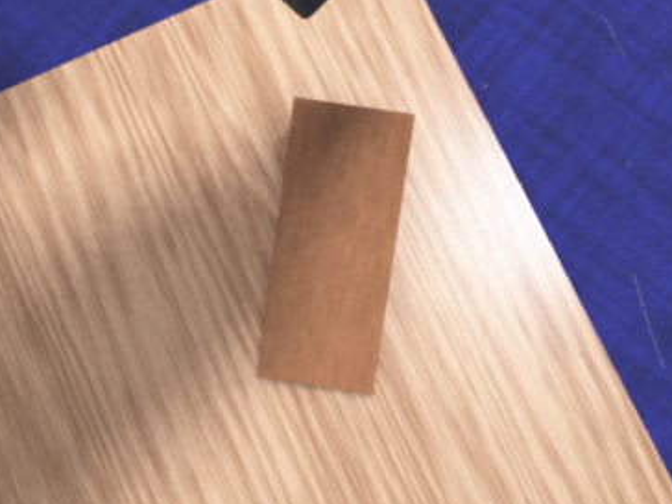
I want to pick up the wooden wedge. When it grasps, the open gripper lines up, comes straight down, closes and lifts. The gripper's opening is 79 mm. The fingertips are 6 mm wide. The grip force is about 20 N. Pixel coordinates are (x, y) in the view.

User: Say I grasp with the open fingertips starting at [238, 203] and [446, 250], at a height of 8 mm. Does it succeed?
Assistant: Yes.
